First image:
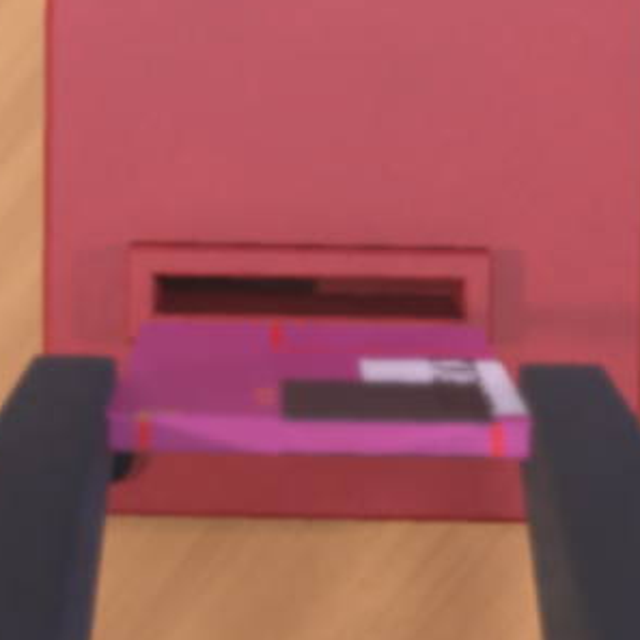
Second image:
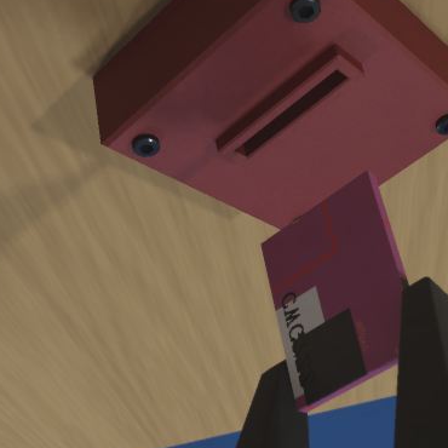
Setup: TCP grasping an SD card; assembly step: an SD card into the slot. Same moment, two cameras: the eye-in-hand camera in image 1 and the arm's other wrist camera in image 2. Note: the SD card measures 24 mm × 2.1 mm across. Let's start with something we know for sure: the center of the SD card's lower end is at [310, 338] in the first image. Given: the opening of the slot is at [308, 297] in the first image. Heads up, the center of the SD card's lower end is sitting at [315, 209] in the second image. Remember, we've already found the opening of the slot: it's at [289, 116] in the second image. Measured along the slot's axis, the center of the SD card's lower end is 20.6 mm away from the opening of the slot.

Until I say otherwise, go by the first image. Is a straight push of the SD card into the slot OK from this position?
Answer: Yes. It's lined up and straight, so guide it straight in.
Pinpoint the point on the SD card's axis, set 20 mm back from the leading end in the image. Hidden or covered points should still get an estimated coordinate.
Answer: [315, 394]
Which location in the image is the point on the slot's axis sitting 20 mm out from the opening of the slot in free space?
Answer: [310, 341]
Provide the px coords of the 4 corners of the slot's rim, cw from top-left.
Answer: [154, 275], [464, 280], [463, 319], [153, 314]
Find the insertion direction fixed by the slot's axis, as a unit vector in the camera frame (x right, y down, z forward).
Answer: [0.02, -0.05, 1.00]
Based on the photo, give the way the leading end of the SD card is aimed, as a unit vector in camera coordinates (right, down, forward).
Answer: [0.02, -0.05, 1.00]
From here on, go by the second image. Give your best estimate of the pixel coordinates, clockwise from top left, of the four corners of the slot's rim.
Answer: [234, 151], [337, 70], [348, 79], [246, 158]
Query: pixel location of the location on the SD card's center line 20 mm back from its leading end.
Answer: [342, 312]
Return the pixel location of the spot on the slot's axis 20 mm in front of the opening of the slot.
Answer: [313, 206]
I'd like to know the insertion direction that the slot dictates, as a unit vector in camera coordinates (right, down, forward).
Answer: [-0.23, -0.86, 0.45]
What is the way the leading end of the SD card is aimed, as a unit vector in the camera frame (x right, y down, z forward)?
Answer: [-0.23, -0.87, 0.44]
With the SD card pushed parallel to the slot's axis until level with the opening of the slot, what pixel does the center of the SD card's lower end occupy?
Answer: [291, 117]
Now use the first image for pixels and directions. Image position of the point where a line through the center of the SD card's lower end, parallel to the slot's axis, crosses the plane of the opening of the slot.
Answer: [308, 293]
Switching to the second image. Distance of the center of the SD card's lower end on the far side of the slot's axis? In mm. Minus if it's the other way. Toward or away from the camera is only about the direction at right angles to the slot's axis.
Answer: 0.3
